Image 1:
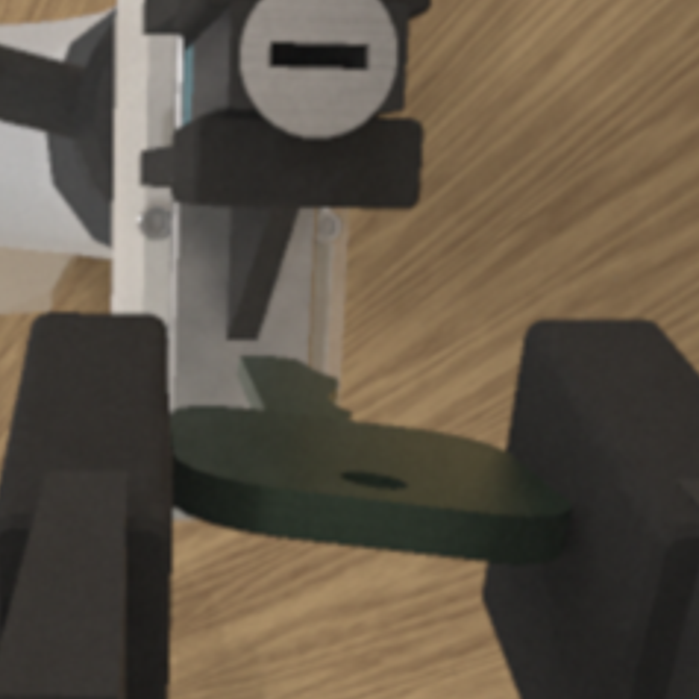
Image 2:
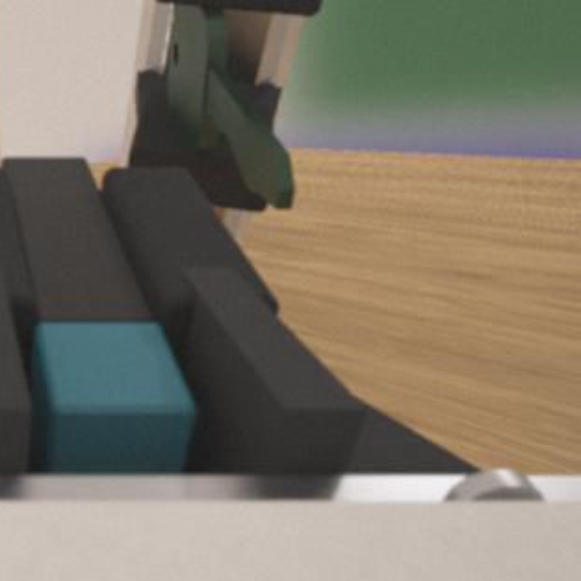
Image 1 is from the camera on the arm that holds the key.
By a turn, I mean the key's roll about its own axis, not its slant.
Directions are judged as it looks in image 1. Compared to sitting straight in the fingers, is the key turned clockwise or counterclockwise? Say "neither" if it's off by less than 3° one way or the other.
Clockwise
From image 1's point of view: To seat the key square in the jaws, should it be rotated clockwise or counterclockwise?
Counterclockwise
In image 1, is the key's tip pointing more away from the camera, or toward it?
Away
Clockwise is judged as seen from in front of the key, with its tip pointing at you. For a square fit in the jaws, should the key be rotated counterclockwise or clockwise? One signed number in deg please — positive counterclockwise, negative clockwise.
-6
